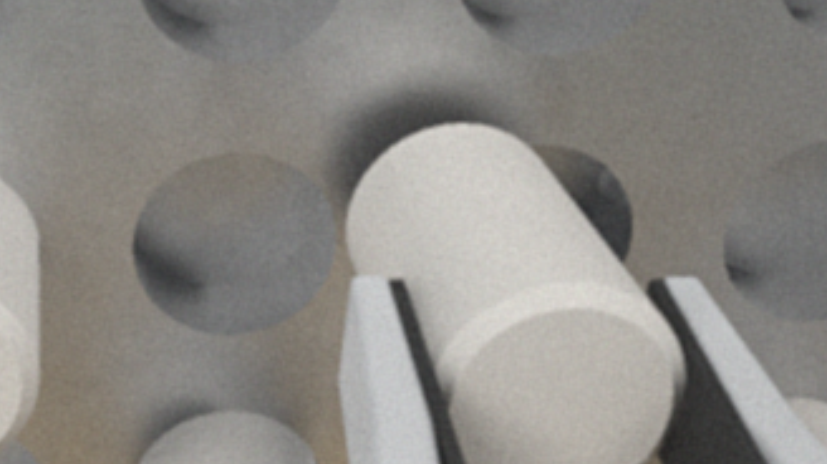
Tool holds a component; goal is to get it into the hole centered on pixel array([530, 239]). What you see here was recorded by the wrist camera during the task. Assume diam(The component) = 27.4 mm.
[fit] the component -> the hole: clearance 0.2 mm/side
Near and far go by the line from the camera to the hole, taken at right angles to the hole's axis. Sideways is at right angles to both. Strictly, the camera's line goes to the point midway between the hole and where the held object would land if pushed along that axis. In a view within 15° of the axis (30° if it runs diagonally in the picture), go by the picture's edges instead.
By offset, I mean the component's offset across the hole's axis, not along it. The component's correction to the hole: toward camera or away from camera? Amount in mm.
Away from camera, 12.6 mm.
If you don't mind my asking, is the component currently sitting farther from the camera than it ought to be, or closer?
closer
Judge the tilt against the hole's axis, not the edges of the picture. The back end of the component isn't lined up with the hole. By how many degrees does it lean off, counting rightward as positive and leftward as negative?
+2°
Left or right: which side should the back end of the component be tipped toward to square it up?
Left
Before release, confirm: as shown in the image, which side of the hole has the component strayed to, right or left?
Left
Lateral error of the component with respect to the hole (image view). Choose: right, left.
Left
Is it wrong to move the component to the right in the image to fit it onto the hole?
No
